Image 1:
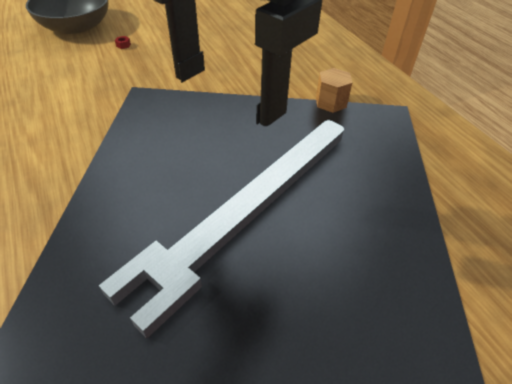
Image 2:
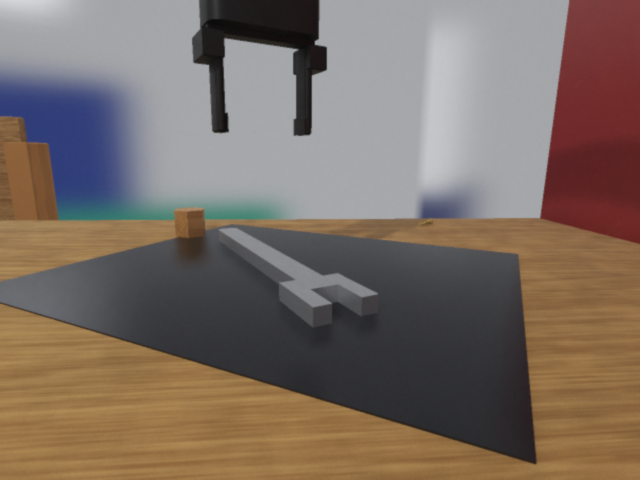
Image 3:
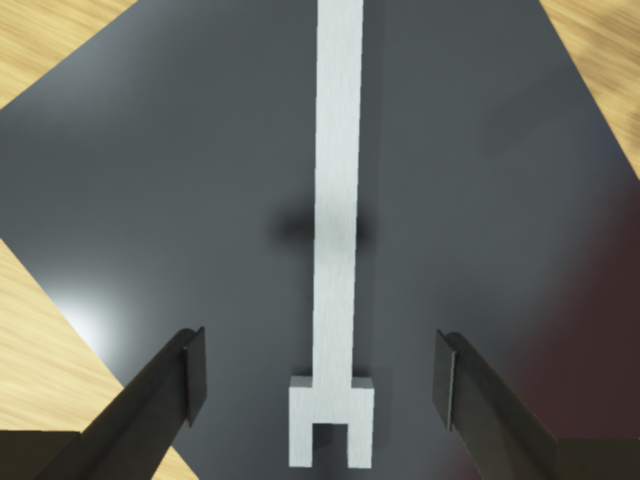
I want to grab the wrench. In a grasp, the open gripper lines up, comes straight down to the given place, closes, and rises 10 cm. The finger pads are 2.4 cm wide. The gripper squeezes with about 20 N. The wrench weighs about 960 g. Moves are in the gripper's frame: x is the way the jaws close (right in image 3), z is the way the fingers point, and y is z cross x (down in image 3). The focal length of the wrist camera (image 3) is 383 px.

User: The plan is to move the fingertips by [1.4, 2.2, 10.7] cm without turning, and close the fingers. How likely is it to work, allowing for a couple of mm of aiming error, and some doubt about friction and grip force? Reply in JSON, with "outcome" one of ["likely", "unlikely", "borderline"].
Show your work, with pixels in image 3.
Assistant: Open fingertips: [283, 313] and [403, 314]
Their height above the table: 2.4 cm
Way in: clear.
Between the pads: nothing. They close 1.0 cm short of it.
Answer: {"outcome": "unlikely"}

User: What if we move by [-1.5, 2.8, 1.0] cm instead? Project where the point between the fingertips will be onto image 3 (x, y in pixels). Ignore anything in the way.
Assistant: [277, 422]

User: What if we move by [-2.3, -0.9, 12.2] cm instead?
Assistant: [285, 258]

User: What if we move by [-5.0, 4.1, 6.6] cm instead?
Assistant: [220, 376]

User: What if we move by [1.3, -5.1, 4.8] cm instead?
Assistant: [353, 196]

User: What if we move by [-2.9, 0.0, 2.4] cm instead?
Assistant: [244, 333]

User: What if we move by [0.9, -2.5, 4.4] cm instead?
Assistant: [342, 257]

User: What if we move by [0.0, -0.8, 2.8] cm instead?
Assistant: [320, 309]
